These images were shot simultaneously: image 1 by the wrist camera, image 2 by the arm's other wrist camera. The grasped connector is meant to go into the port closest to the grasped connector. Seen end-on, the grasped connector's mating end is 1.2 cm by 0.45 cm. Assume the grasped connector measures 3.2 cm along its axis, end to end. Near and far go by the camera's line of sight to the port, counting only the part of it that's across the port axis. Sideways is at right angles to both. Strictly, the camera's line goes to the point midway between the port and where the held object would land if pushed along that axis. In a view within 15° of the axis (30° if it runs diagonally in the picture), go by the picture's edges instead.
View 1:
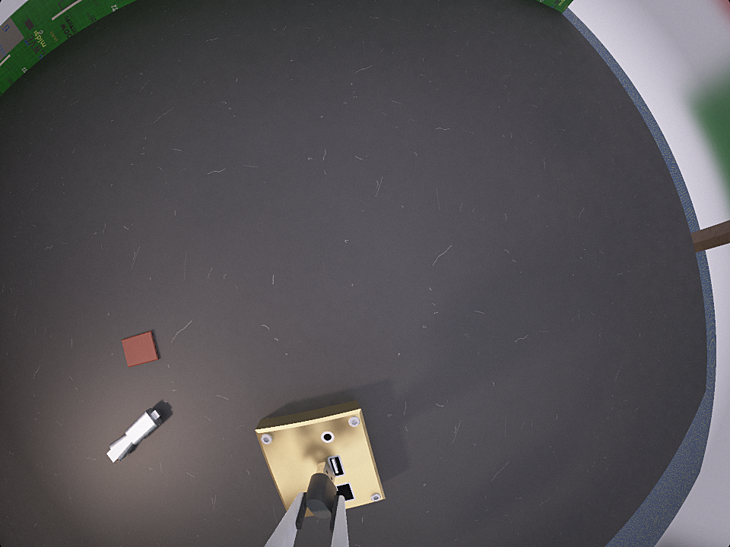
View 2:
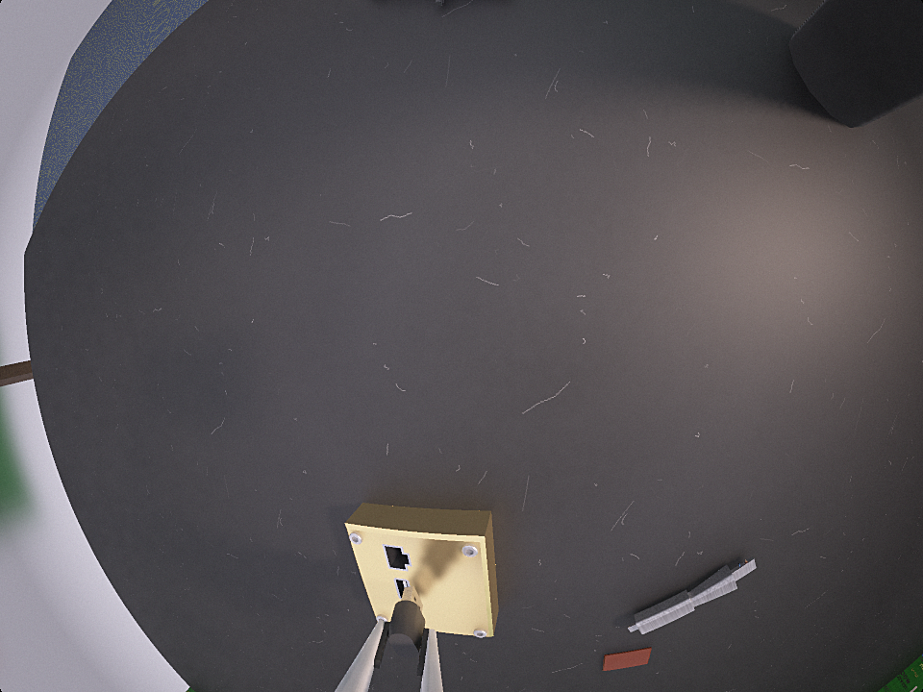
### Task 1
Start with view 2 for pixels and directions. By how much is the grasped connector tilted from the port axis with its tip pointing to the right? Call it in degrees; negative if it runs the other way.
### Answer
-8
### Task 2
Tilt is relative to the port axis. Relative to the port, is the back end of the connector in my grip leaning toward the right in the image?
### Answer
Yes
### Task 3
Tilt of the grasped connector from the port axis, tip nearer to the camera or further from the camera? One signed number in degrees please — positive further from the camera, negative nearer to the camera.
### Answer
12
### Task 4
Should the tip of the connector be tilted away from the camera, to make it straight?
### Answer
No
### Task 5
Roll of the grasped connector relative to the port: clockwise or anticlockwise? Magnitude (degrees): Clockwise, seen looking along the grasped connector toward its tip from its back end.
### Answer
12° anticlockwise
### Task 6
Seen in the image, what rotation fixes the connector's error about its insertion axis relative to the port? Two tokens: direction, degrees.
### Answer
clockwise 12
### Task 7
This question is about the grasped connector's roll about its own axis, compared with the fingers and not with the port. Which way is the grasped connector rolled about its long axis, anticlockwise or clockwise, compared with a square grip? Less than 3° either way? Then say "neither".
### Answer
Anticlockwise
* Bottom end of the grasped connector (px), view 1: (326,469)
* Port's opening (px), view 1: (336,466)
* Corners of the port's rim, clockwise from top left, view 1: (329,458), (338,456), (343,474), (335,476)
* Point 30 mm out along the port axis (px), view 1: (342,495)
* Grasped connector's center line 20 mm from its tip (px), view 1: (321,493)
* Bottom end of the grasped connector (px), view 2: (413,596)
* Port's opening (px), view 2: (403,589)
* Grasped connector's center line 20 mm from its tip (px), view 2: (407,626)
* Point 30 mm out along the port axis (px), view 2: (378,638)
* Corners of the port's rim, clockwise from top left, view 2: (395,579), (406,580), (411,599), (400,597)
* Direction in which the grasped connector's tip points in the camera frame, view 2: [0.01, 0.00, 1.00]
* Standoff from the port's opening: 2.7 mm
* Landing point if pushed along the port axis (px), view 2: (415,592)
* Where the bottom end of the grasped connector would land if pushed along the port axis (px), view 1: (326,467)
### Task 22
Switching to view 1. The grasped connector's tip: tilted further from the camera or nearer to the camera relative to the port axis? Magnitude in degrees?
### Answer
9° nearer
